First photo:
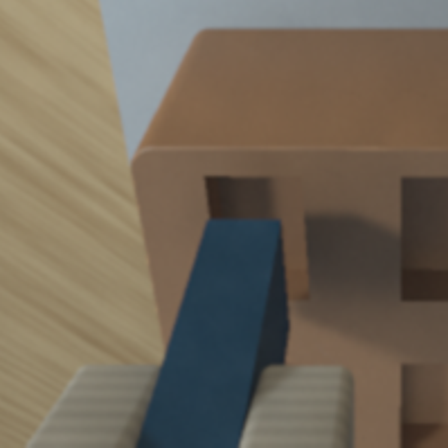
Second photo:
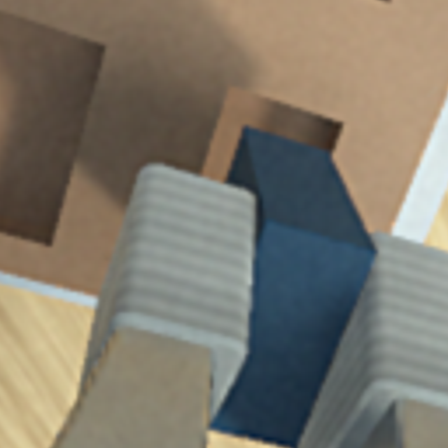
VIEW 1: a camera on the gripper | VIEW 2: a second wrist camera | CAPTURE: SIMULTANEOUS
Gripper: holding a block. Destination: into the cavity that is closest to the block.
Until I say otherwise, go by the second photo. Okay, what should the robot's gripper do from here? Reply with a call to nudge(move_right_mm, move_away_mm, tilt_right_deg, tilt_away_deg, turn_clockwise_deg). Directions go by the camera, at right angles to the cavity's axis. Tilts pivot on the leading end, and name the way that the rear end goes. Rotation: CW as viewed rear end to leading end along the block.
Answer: nudge(0.2, -0.4, 0, 0, 0)
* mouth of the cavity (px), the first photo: (259, 241)
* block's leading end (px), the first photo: (250, 274)
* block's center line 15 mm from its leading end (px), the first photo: (227, 380)
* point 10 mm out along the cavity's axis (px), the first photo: (245, 300)
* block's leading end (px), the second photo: (256, 223)
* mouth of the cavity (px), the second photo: (253, 202)
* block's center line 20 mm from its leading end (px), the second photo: (271, 290)
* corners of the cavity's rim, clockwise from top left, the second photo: (230, 85), (344, 122), (275, 308), (167, 278)
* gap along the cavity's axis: 6.1 mm
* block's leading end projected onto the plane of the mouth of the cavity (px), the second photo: (252, 206)
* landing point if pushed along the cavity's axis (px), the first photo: (258, 239)
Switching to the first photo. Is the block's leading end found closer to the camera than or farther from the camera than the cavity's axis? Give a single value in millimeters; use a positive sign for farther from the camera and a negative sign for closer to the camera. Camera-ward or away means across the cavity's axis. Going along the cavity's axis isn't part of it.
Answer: -0.4
